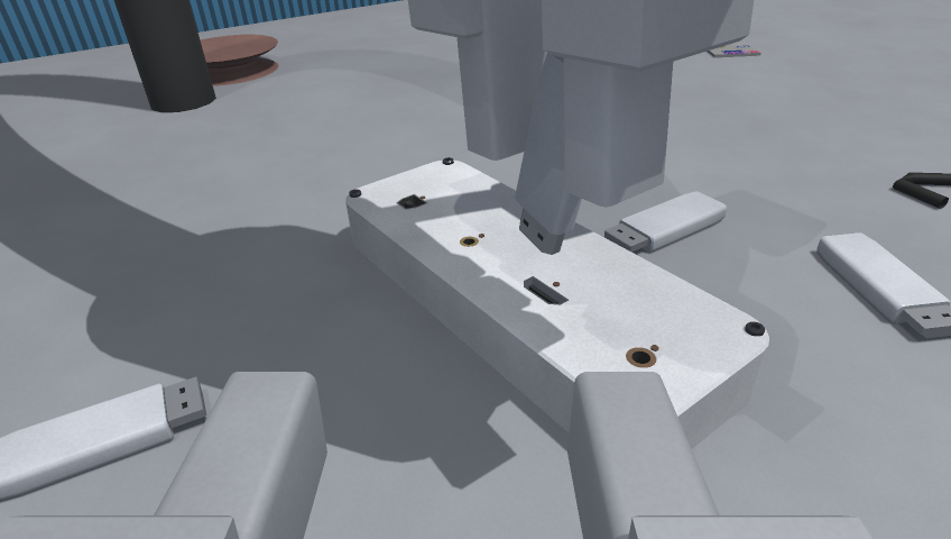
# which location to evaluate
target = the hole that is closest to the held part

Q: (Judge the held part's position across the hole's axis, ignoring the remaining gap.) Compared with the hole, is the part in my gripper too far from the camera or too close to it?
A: It's too close to the camera.
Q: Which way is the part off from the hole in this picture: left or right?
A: left
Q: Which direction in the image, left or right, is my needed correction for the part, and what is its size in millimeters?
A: Right, 2.2 mm
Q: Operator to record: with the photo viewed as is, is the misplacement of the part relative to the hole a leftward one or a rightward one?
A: Leftward
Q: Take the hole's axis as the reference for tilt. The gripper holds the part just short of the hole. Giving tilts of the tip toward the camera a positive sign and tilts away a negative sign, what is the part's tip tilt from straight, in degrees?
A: -10°
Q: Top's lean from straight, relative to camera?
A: 10° toward the camera.
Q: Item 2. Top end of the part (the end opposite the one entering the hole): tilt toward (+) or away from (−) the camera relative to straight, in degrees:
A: 10°
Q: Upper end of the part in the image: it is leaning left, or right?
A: right
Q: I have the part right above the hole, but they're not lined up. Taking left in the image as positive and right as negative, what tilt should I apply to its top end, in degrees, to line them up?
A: 10°
